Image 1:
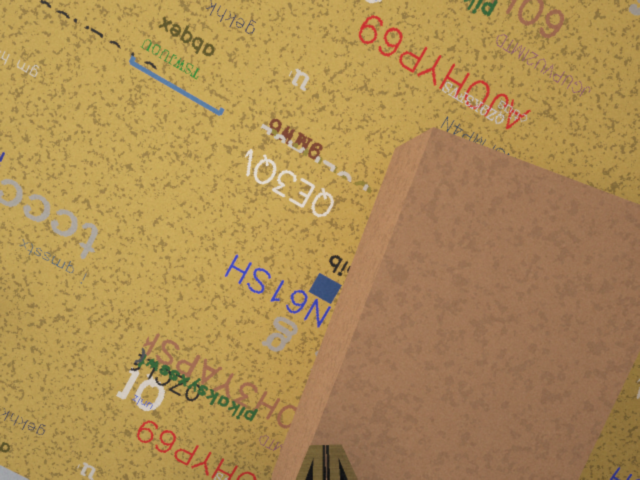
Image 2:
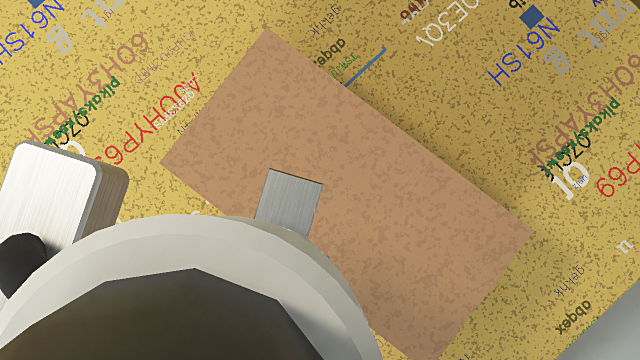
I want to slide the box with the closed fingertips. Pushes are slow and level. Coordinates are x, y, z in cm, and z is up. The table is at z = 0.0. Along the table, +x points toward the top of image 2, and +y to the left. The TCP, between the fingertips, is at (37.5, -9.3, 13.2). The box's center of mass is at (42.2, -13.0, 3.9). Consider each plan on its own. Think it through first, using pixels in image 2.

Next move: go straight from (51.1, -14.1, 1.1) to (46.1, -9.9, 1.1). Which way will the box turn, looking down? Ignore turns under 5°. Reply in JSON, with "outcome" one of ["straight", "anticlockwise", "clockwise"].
Center of mass: (343, 198)
Path: (355, 78) to (298, 145)
Looking along the push, its line passes 5.0 cm right of the center of mass.
Pushing on the right turns it counterclockwise.
Answer: {"outcome": "anticlockwise"}

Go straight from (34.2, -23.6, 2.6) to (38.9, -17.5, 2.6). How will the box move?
Center of mass: (343, 198)
Path: (495, 313) to (406, 245)
Looking along the push, its line passes 0.2 cm right of the center of mass.
That leaves almost no lever to turn it.
Answer: It slides along with almost no turn.
